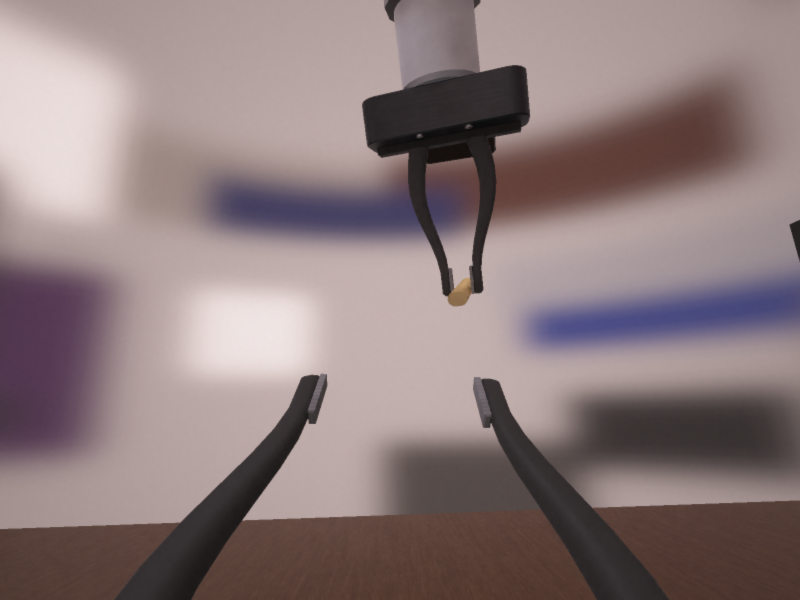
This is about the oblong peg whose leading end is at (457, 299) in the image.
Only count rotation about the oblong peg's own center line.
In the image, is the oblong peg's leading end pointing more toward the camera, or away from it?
Toward
